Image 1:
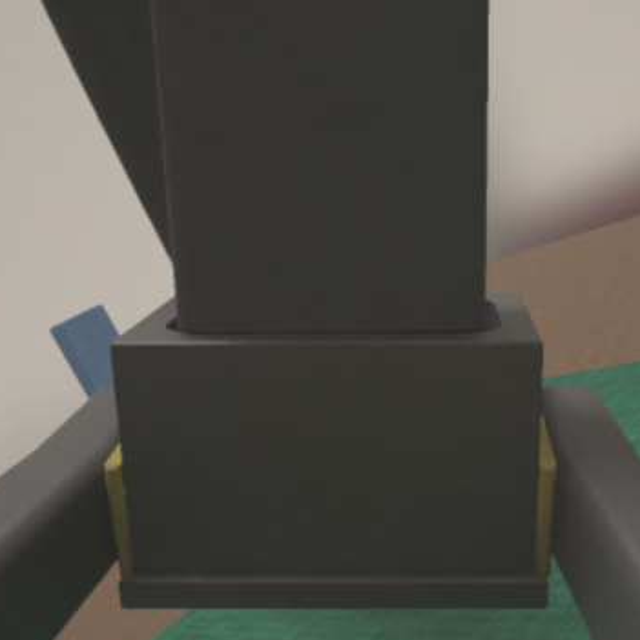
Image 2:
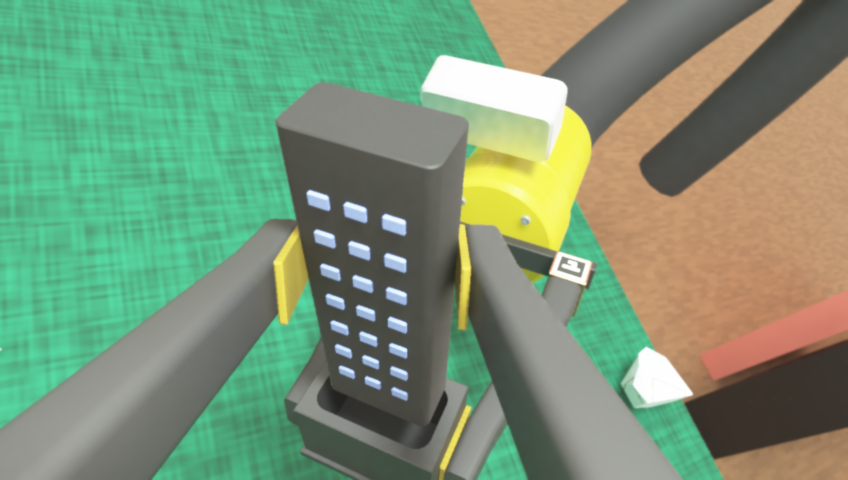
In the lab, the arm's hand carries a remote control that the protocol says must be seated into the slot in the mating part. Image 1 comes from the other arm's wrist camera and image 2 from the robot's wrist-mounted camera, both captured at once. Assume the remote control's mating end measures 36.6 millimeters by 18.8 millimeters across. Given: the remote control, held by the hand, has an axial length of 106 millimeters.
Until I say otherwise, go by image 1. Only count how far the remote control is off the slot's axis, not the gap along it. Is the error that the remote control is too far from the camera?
No

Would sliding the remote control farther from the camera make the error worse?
No
